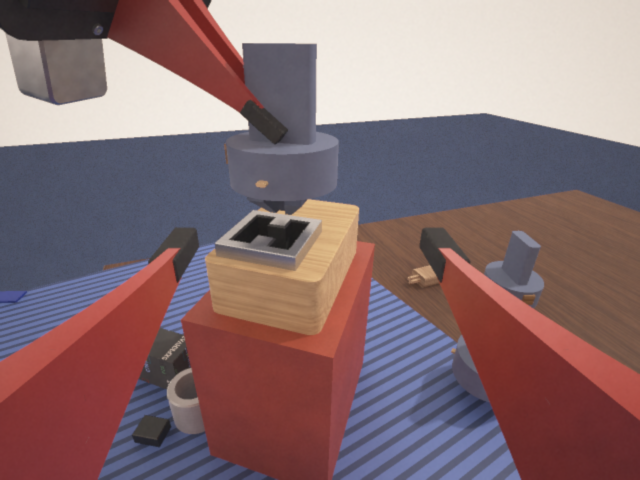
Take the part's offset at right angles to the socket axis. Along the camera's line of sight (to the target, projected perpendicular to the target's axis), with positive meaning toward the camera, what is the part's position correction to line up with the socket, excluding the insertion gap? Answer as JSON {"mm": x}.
{"mm": 14.4}

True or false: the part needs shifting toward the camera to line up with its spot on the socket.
True

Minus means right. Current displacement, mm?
-7.8 mm

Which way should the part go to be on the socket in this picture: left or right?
left

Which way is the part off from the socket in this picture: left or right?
right
